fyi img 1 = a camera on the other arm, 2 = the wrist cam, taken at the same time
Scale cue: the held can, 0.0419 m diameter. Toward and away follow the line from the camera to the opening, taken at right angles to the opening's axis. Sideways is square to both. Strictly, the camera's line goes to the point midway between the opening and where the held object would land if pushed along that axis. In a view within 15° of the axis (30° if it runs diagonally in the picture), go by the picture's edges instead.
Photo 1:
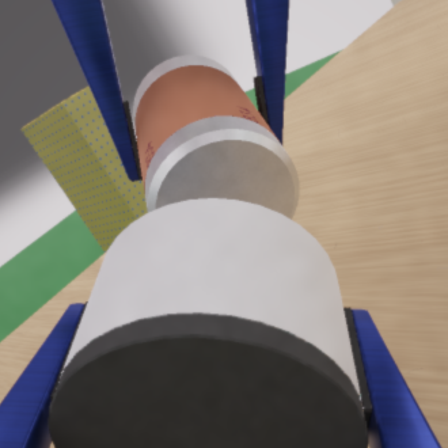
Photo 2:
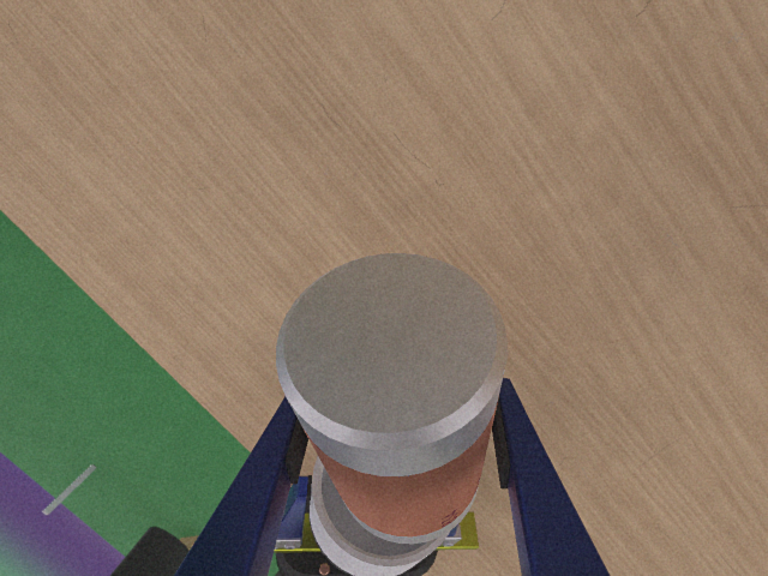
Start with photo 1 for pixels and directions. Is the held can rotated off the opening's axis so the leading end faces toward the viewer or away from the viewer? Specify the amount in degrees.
3° toward

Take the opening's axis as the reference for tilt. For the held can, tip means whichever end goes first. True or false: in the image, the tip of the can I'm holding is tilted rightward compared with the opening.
True

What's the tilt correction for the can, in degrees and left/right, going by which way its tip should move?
14° left

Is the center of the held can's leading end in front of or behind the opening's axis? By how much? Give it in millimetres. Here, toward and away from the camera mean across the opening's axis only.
5.1 mm in front

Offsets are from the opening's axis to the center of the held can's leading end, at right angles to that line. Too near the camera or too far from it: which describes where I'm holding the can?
Too near the camera.
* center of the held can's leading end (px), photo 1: [226, 205]
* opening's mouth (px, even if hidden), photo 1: [217, 299]
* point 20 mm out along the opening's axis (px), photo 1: [221, 246]
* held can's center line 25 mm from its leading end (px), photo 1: [210, 164]
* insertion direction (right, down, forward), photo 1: [-0.08, 0.56, -0.83]
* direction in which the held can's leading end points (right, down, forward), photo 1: [0.16, 0.52, -0.84]
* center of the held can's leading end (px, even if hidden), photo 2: [408, 468]
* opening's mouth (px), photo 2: [387, 481]
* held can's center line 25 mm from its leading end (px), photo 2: [403, 436]
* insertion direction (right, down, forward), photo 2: [-0.15, 0.59, 0.79]
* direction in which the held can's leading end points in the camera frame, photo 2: [0.09, 0.61, 0.79]
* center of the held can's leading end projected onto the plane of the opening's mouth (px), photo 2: [390, 496]
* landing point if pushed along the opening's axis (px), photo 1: [220, 282]

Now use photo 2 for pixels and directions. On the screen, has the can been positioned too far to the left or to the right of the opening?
It has been positioned too far to the right.

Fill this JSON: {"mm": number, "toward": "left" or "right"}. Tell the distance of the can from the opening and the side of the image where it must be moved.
{"mm": 3.5, "toward": "left"}
